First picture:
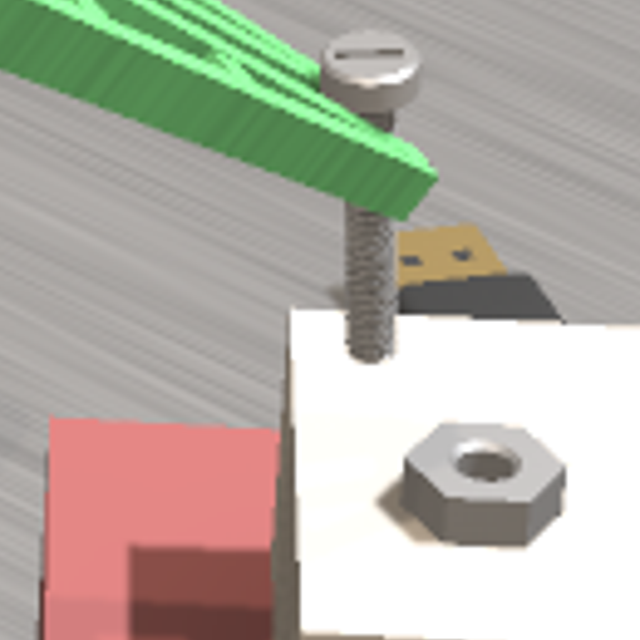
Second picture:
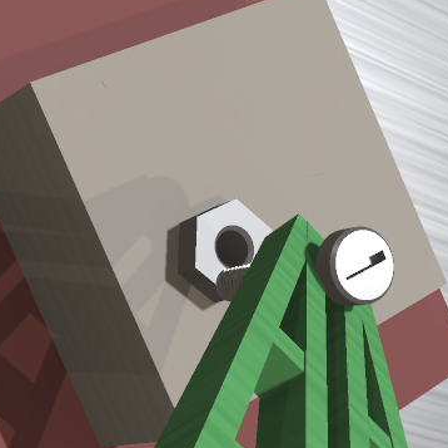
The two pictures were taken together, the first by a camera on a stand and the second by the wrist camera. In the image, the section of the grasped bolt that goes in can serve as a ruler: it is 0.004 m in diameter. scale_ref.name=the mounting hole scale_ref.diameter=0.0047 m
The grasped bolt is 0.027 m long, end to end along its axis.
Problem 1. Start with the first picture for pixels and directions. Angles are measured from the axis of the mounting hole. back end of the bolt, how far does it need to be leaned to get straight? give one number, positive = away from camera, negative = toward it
+3°
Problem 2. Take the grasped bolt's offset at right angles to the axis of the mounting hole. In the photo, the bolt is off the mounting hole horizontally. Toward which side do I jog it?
The right side
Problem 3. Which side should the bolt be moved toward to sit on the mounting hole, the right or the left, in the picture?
right
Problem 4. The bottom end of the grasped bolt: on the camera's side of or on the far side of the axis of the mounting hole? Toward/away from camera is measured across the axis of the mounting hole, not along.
camera's side
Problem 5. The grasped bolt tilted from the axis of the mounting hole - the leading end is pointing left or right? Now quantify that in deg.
right, 4°
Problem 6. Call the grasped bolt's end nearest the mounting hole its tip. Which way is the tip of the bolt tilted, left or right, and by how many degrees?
Right, 4 degrees
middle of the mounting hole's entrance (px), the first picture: (485, 461)
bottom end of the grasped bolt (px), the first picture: (370, 351)
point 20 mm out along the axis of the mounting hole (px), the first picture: (506, 244)
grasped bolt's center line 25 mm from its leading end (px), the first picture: (370, 79)
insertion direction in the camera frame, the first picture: [0.00, 0.88, 0.47]
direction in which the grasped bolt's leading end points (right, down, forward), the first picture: [0.08, 0.86, 0.50]
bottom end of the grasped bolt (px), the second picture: (230, 284)
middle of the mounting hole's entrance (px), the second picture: (234, 248)
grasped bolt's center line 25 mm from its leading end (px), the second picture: (352, 266)
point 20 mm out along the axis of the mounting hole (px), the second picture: (326, 219)
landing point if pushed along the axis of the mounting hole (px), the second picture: (181, 298)
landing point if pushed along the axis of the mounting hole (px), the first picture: (360, 471)
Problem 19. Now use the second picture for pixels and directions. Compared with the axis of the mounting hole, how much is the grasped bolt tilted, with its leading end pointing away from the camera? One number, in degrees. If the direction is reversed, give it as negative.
4
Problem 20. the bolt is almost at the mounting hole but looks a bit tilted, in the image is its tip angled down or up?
its tip is angled up.
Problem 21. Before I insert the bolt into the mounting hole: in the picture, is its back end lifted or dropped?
Dropped
